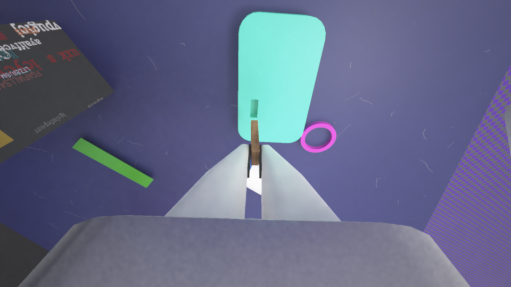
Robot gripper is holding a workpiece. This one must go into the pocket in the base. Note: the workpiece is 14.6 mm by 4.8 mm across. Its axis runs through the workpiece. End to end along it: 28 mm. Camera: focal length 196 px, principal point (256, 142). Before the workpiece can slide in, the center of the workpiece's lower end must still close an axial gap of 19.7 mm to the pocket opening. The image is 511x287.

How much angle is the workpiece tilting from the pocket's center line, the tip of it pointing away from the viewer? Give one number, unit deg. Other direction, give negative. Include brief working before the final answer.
Tip at (254, 127)
20 mm back along its center line: (254, 148)
If it were straight, that would be at (253, 144)
The difference has a component of 5.1 px away from the viewer
At about 1.27 px/mm, that's 5.1 / 1.27 = 4.0 mm
Its rear end leans asin(4.0 / 20) = 12° that way, so its tip points toward the viewer
So: -12
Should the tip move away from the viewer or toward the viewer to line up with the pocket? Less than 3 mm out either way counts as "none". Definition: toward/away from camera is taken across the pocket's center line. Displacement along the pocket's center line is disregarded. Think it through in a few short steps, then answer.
Tip at (254, 127), pocket at (254, 108)
Gap along the axis ≈ 19.7 mm
Pushed straight in, it lands at (254, 114)
Its miss has a component of 5.7 px away from the viewer
Scale that way ≈ 1.16 px/mm
Offset = 5.7 / 1.16 = 4.9 mm
So: Toward
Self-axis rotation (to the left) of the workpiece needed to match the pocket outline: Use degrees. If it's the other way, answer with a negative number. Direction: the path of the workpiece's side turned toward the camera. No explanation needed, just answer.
-2
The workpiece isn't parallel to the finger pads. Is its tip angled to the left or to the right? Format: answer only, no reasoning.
Left
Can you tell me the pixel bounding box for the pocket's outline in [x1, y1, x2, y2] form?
[250, 99, 258, 117]
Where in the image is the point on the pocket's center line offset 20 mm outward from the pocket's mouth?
(253, 121)
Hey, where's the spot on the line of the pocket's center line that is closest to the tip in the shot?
(253, 121)
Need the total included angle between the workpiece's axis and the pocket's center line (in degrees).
12
